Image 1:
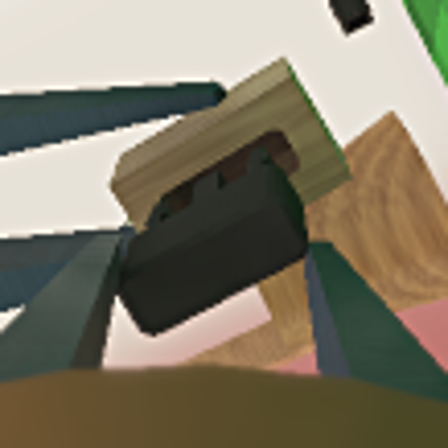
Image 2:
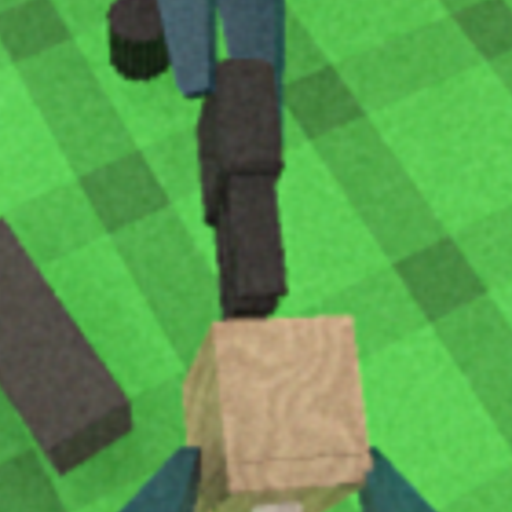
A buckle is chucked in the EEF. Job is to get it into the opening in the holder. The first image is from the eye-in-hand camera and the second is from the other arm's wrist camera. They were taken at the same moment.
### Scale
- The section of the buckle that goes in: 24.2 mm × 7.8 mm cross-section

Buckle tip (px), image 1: (218, 194)
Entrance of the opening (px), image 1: (230, 182)
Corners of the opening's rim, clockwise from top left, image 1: (156, 197), (278, 124), (304, 167), (183, 239)
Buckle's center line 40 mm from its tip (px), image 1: (211, 267)
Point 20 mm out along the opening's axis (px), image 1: (230, 212)
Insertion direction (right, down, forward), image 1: [0.04, -0.20, 0.98]
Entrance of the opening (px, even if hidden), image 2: (260, 354)
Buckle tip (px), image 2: (254, 314)
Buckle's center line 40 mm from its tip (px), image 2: (232, 99)
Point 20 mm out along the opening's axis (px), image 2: (248, 242)
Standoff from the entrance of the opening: 6 mm
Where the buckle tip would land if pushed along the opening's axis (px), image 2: (258, 350)
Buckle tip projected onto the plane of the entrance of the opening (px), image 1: (218, 185)

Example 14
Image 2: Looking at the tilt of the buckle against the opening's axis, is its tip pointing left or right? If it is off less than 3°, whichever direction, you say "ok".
ok

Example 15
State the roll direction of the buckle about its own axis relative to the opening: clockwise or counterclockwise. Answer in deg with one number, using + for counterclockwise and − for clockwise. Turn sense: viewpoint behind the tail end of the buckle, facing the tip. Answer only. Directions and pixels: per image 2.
-1.7

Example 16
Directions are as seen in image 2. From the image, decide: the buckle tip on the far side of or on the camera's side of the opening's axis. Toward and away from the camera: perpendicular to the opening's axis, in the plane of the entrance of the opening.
Camera's side

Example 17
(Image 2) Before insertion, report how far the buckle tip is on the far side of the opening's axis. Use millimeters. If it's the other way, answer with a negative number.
-2

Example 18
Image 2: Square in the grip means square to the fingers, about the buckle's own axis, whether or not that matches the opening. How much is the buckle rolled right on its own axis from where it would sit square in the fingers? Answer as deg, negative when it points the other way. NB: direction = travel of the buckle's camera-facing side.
31.5
